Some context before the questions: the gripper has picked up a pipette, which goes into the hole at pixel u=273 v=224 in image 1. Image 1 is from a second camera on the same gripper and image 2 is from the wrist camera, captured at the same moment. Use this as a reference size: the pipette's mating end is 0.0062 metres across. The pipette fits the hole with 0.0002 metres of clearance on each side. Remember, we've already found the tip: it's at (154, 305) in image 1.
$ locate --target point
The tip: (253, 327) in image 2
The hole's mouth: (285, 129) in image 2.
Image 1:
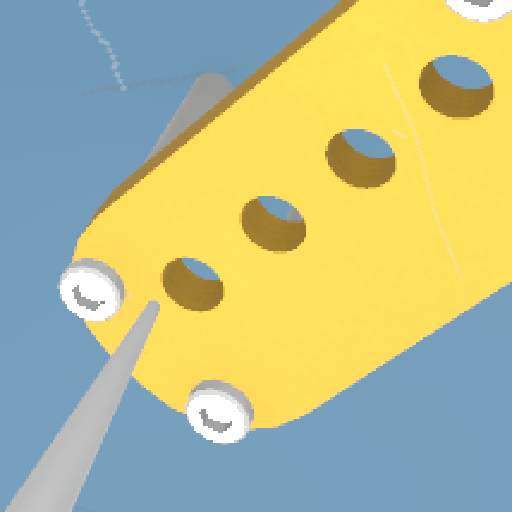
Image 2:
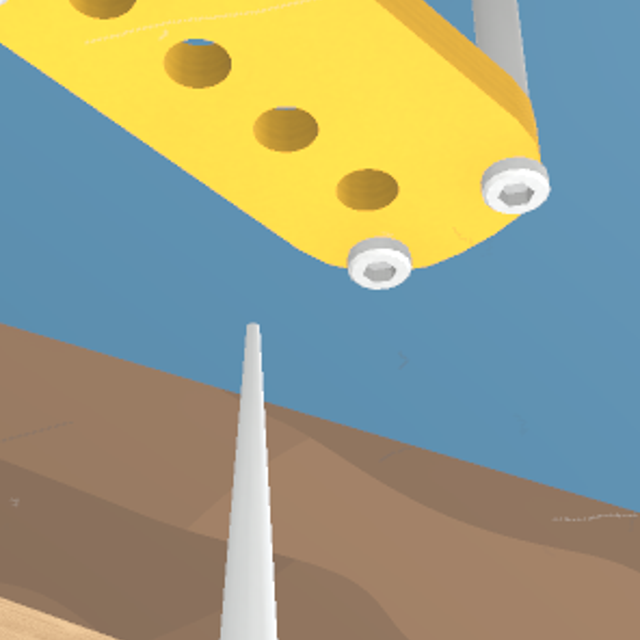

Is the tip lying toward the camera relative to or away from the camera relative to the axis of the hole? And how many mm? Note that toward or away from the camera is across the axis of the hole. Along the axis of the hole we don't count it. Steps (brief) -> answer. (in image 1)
Image 1: tip at (154, 305), hole at (273, 224)
Image 2: tip at (253, 327), hole at (285, 129)
Let g be the gap along the axis, d the offset away from image 1's camera, and s the offset to the right in image 1
s ≈ -6.1 mm
In image 1 it looks 11.7 mm out along the axis: 0.58 g + 0.81 d + 0.02 s = 11.7
In image 2 it looks -3.1 mm across the axis (right is positive): 0.89 d + 0.46 s = -3.1
Solving: g = 20.8 mm, d = -0.3 mm
Answer: toward, 0.3 mm
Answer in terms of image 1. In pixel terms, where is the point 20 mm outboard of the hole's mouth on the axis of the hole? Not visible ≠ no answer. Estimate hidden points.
(216, 336)
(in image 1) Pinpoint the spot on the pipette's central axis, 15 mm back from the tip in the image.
(101, 401)
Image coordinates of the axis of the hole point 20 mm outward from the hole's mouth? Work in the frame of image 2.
(285, 285)
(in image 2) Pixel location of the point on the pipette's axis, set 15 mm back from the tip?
(251, 460)
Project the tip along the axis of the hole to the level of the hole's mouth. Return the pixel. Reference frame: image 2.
(255, 165)
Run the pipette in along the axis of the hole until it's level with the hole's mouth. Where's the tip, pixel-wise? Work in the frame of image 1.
(217, 192)
